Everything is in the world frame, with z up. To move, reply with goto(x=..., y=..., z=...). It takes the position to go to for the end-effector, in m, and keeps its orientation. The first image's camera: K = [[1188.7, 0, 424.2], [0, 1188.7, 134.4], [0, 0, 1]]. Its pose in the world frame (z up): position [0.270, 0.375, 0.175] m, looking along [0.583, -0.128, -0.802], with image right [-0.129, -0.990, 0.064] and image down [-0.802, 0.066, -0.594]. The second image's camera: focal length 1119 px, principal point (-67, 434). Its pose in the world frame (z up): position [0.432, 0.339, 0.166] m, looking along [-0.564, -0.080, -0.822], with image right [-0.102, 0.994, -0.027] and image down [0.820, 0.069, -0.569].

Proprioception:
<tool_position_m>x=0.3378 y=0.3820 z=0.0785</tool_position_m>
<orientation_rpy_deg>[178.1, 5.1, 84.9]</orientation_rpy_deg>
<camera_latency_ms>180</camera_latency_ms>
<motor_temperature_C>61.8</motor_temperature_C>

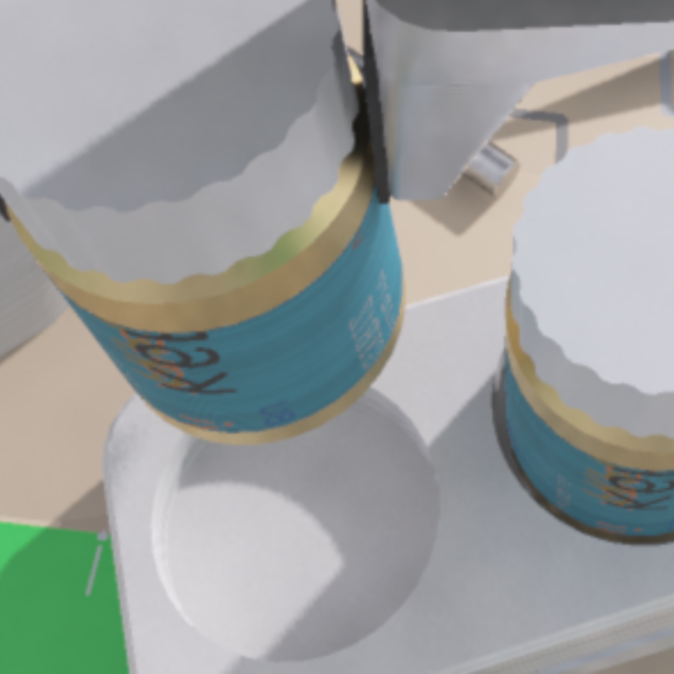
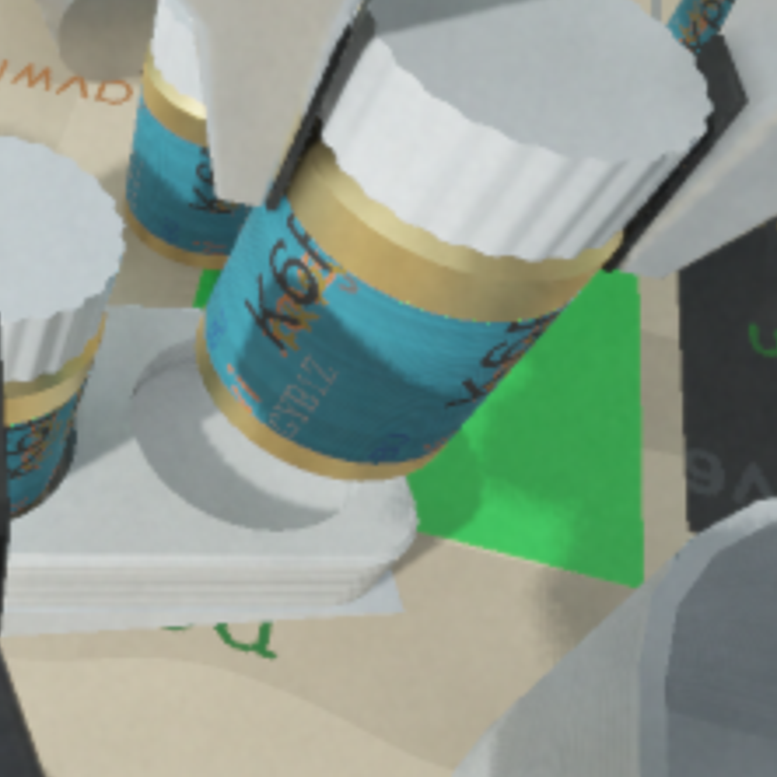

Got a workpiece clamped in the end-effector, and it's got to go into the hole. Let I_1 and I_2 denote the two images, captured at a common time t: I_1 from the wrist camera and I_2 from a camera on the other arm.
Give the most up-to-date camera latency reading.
180 ms
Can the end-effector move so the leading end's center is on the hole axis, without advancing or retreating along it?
goto(x=0.3237, y=0.3837, z=0.0780)
